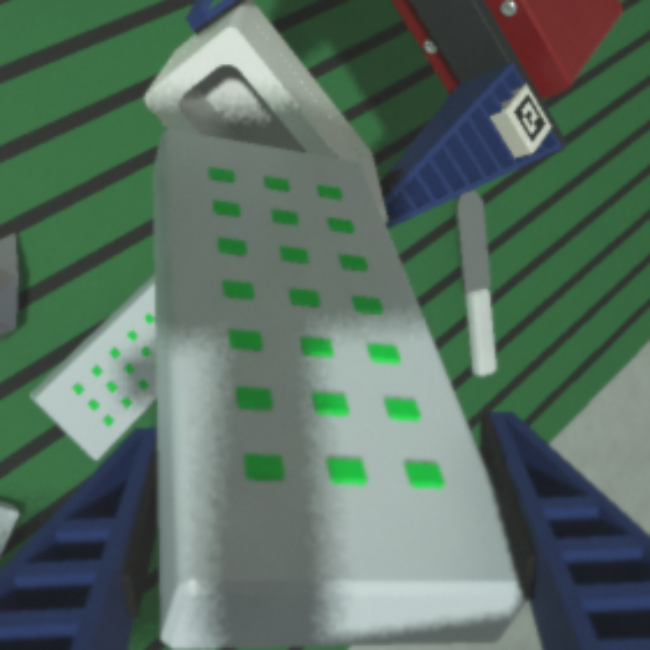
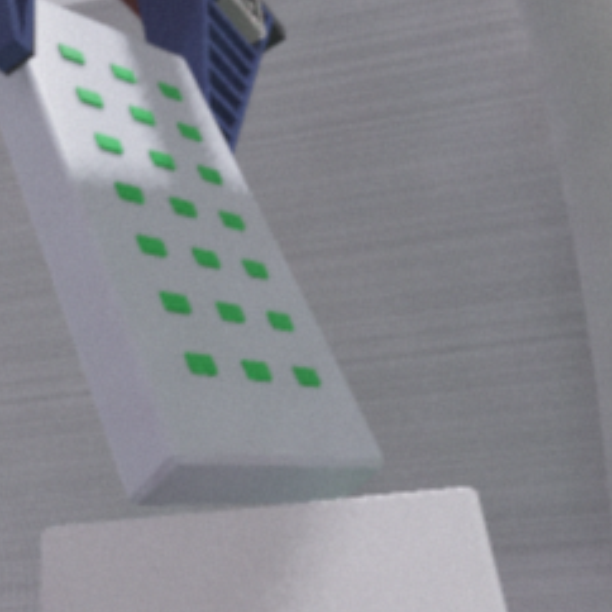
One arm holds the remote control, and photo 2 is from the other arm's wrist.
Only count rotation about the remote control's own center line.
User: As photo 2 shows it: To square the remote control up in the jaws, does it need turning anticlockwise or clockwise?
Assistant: Clockwise

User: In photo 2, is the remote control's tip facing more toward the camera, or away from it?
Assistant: Toward

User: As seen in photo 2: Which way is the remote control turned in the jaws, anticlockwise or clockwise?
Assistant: Anticlockwise
